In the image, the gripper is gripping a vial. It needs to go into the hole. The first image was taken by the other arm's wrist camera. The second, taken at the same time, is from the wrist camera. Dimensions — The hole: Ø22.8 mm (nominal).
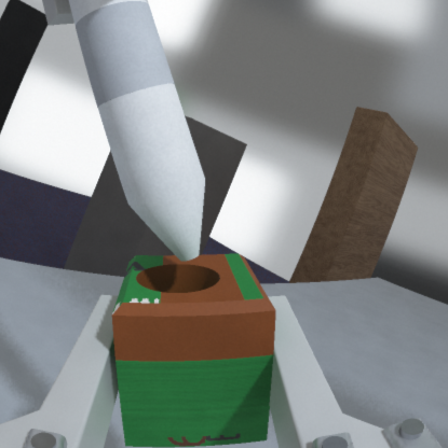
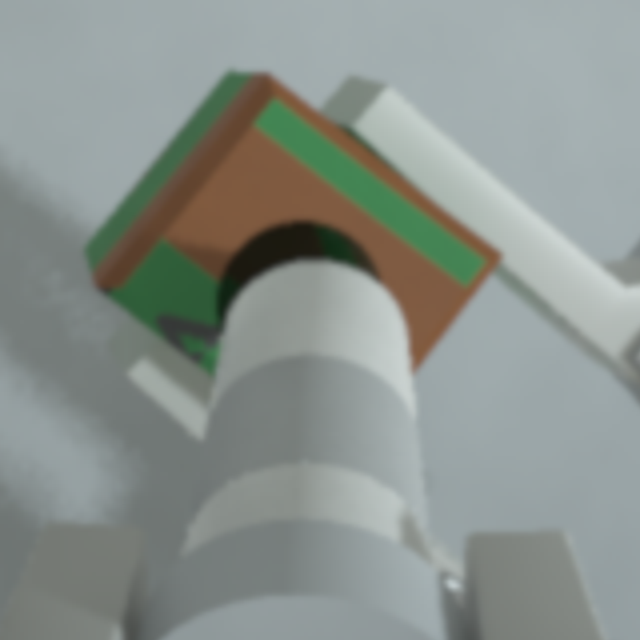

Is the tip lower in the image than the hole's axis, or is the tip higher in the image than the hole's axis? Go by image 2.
Higher
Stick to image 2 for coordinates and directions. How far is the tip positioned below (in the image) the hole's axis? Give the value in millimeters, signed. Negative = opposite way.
-3.2
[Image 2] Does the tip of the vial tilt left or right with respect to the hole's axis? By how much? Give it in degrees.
Right, 11.3 degrees
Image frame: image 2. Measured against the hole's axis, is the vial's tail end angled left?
Yes
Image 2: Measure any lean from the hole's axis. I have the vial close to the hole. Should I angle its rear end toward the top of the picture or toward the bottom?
Top
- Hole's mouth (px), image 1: (177, 277)
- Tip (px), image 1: (189, 257)
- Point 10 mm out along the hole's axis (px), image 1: (177, 243)
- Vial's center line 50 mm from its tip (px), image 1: (132, 83)
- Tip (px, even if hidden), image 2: (317, 285)
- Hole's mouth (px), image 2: (300, 302)
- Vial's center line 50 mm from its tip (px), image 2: (310, 465)
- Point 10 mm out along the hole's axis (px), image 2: (314, 314)
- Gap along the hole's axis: 5.6 mm
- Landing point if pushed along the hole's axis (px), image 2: (309, 279)
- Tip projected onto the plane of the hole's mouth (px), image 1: (189, 275)
